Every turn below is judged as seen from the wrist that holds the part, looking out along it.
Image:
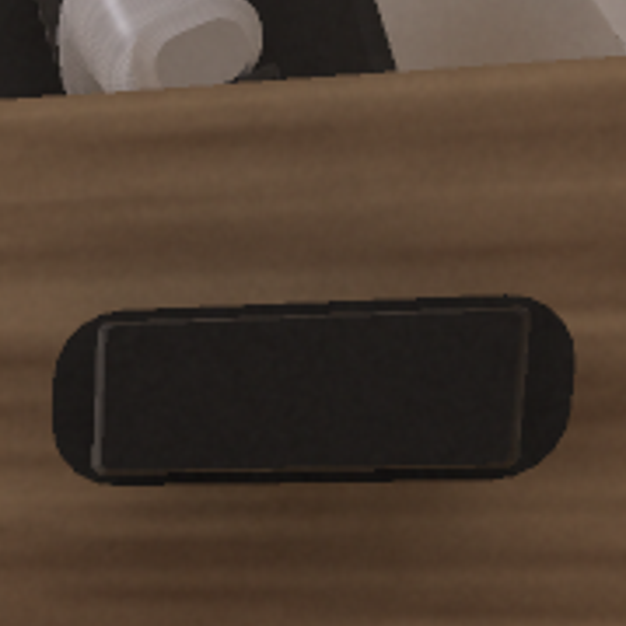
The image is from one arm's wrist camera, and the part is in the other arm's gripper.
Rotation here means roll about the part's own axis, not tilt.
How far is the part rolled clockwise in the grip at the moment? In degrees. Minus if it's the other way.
-20
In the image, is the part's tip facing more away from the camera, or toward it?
toward
